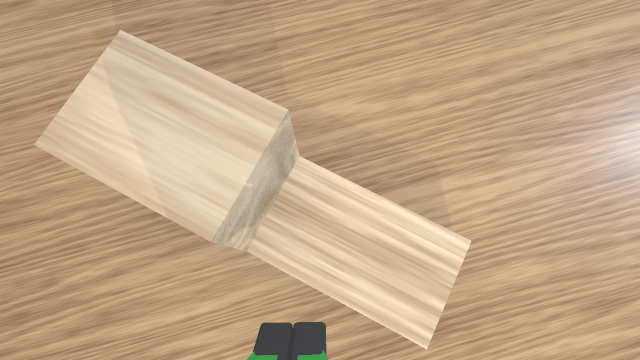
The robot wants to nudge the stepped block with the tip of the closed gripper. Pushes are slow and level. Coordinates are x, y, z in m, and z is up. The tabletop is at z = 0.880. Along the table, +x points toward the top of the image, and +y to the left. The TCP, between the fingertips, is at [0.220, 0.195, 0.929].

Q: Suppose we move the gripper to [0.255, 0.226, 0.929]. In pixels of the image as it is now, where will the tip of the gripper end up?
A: [193, 214]

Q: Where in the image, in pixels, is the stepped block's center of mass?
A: [242, 183]

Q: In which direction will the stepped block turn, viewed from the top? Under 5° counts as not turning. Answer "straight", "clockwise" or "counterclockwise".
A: clockwise

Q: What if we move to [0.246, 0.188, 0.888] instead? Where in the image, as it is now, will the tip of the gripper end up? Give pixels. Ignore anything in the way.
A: [320, 251]
